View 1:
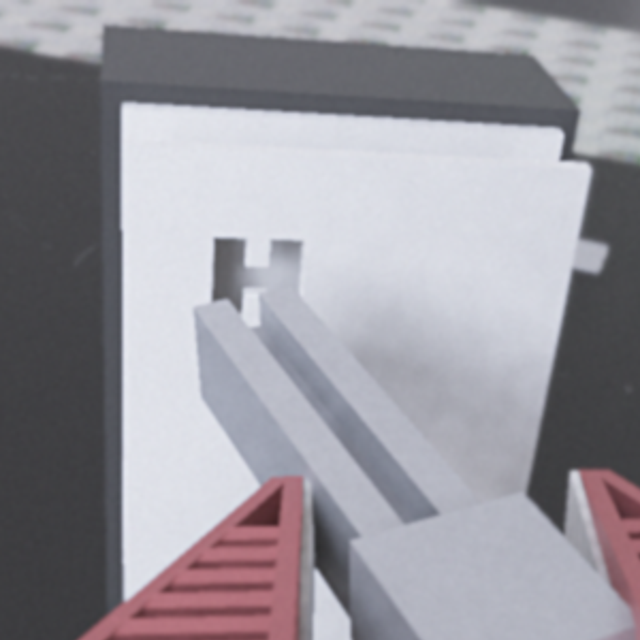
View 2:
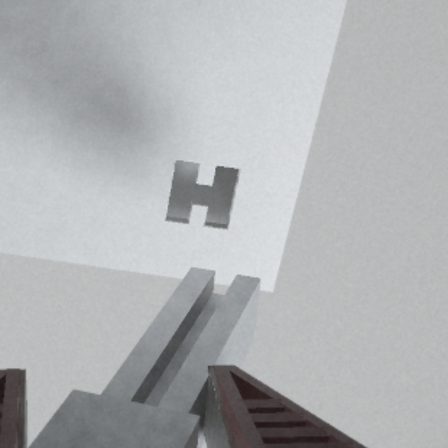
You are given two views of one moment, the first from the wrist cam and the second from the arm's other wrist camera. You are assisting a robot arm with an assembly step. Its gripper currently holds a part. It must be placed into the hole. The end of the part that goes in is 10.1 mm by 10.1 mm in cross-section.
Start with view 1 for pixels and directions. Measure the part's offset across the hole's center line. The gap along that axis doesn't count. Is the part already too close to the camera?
Yes
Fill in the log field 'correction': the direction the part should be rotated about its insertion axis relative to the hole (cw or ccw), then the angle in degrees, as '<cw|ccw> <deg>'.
cw 6
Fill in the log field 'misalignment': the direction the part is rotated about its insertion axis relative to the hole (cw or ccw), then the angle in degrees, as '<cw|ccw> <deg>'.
ccw 6
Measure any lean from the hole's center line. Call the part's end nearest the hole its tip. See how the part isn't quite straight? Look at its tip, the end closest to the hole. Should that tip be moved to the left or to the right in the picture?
Right
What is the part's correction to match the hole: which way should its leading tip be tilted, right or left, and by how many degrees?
Right, 16 degrees
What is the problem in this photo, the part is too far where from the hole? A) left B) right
A
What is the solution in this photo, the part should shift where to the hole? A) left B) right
B
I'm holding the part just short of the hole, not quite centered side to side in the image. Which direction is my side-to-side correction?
Rightward.
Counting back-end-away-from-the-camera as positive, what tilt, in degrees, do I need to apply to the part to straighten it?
-4 degrees
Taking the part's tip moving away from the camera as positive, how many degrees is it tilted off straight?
-4°
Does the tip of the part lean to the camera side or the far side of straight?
It leans to the camera side, by 4°.
